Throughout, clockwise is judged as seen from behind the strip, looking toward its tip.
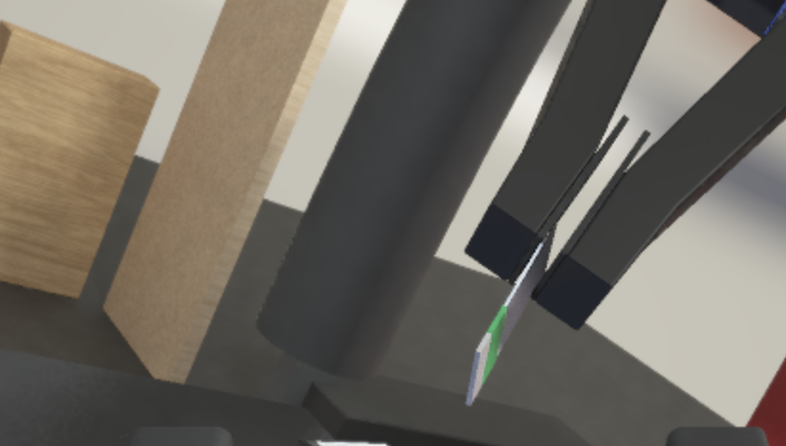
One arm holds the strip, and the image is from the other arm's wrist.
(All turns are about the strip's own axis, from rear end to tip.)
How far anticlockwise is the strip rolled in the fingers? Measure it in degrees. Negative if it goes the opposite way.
-15
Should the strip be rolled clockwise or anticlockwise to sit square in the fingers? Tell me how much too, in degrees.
anticlockwise, 15°
